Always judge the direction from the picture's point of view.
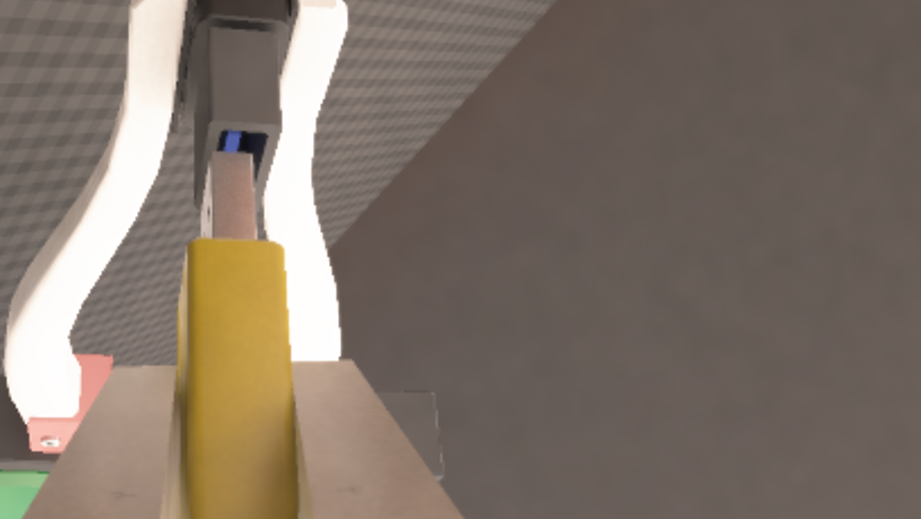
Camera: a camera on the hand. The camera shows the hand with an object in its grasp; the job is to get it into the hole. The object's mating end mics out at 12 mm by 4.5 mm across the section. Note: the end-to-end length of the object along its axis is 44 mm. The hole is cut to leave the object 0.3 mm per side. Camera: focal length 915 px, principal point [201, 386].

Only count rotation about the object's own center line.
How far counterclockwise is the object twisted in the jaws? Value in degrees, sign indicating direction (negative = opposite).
-8
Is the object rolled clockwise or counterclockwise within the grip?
clockwise
